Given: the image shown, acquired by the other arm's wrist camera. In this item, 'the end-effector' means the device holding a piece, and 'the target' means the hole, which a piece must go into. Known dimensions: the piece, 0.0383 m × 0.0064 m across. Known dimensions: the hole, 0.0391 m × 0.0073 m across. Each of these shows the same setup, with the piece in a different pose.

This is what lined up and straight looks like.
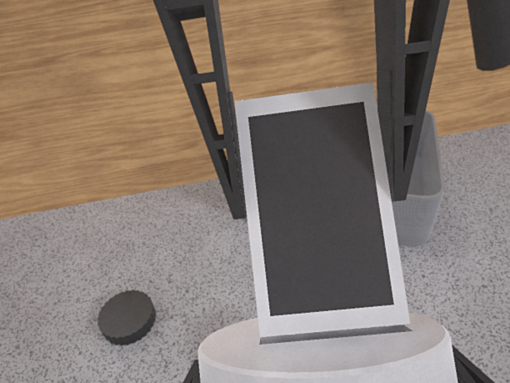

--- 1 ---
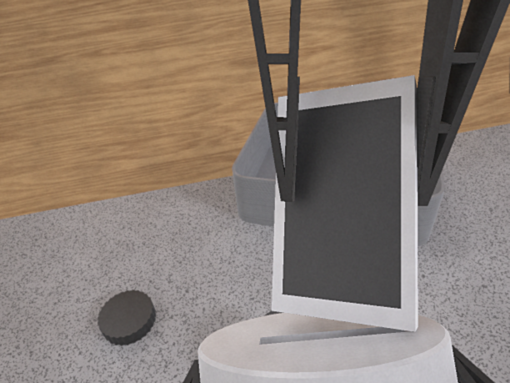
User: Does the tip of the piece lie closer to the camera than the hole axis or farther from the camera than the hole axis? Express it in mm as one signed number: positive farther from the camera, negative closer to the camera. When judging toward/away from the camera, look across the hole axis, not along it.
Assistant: 3
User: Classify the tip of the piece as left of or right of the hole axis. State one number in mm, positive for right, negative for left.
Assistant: 2
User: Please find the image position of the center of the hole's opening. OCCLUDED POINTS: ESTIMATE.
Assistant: [333, 334]
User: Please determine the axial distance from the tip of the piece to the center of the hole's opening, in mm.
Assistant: 3 mm

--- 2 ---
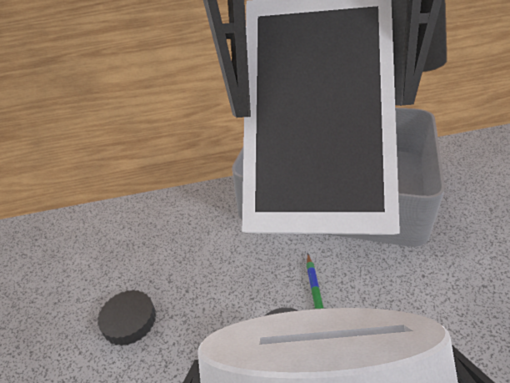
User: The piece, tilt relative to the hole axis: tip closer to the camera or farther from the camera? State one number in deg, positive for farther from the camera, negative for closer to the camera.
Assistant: -2
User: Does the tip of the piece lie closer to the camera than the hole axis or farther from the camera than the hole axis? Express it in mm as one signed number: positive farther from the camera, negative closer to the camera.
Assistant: -7
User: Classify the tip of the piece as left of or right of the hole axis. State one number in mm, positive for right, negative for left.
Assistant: -1
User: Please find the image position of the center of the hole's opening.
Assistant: [333, 334]
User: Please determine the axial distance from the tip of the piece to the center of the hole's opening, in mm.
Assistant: 27 mm

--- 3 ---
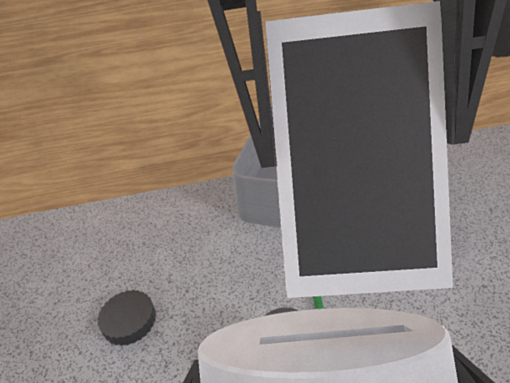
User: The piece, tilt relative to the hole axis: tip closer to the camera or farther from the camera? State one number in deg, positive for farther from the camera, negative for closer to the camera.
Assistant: 11
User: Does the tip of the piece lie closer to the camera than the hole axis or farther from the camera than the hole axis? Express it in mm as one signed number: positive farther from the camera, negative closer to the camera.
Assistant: -7
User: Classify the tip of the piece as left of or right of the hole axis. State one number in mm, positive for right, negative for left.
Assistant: 9
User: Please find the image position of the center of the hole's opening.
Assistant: [333, 334]
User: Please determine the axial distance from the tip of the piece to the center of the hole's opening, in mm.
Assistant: 12 mm
